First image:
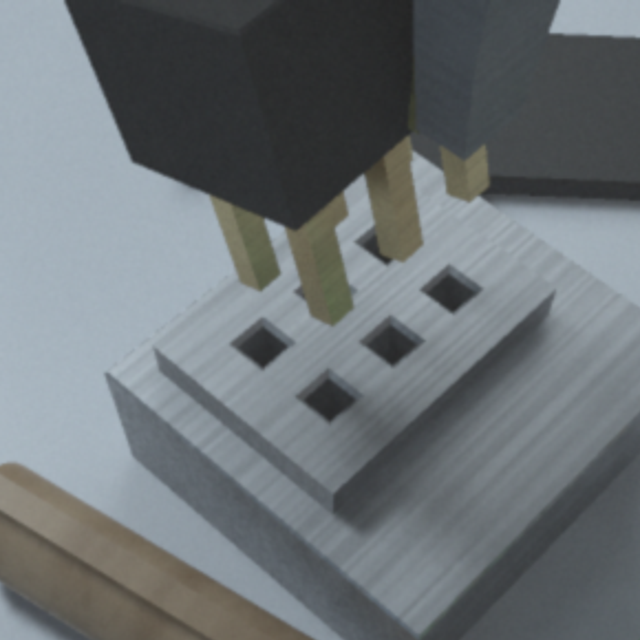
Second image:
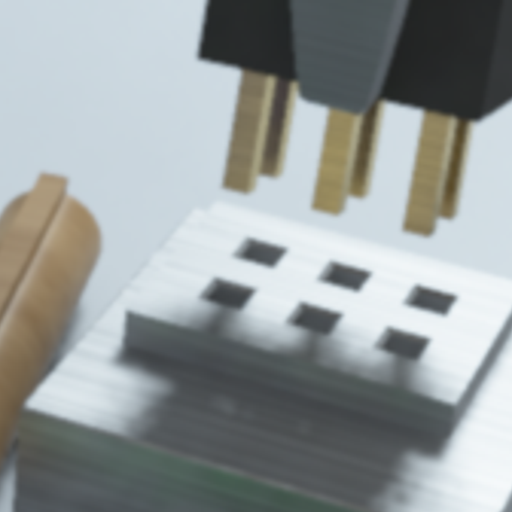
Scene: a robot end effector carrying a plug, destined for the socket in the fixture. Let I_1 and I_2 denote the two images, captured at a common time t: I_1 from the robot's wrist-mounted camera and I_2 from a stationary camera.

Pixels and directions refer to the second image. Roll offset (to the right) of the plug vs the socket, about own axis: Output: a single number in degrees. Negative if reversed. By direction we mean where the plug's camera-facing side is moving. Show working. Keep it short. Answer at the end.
Across its lower end, its midline runs from [239, 178] to [443, 226]
Matched to the socket, that would run from [240, 178] to [443, 227]
So it's rolled about 1° to the right
Answer: 1
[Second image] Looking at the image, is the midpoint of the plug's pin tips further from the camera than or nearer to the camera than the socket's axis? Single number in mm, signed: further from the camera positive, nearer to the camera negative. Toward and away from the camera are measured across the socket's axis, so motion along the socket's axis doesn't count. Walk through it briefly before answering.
The second image: lower end at [340, 202], socket at [329, 296]
The first image: lower end at [364, 234], socket at [358, 316]
Let g be the gap along the axis, d the offset away from the second image's camera, and s the offset to the right in the second image
s ≈ -0.2 mm
In the second image it looks 12.1 mm out along the axis: 0.86 g + 0.51 d = 12.1
In the first image it looks 0.3 mm across the axis (right is positive): -0.9 d + 0.43 s = 0.3
Solving: g = 14.3 mm, d = -0.4 mm
Answer: -0.4
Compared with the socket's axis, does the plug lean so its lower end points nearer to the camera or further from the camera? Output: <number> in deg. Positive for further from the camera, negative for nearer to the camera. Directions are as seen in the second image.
-16
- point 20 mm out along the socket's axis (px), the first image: [363, 192]
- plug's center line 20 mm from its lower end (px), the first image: [326, 60]
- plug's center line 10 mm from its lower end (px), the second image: [353, 127]
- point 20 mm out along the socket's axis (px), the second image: [347, 162]
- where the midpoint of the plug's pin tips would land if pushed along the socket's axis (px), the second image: [328, 298]
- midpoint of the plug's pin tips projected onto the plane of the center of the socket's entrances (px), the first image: [361, 318]
